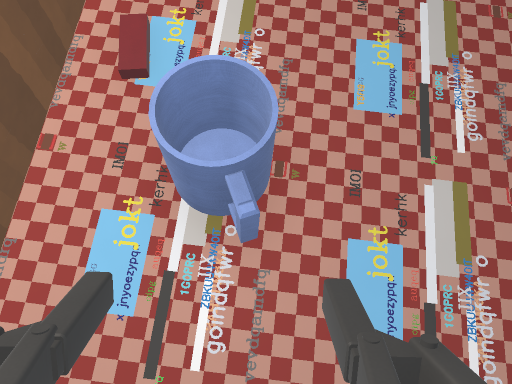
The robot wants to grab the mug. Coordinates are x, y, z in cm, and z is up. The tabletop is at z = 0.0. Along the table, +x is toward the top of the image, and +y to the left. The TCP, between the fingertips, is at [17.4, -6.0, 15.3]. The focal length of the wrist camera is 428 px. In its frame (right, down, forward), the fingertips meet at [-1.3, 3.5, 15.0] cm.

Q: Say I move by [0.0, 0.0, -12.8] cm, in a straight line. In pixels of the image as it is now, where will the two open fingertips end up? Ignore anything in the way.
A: [172, 318] and [288, 321]

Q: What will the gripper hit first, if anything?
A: Nothing
